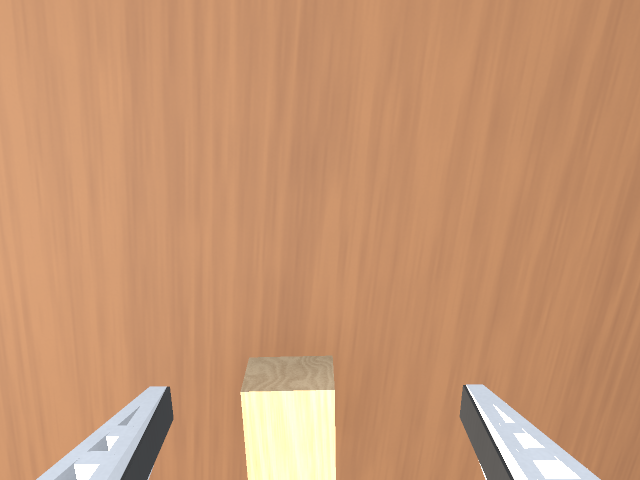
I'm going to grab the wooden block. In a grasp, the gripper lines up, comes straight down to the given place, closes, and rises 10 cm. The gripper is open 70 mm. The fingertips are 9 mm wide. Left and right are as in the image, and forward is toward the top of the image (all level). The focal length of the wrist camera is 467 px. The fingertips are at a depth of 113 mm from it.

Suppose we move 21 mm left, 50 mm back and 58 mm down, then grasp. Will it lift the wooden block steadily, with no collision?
Yes
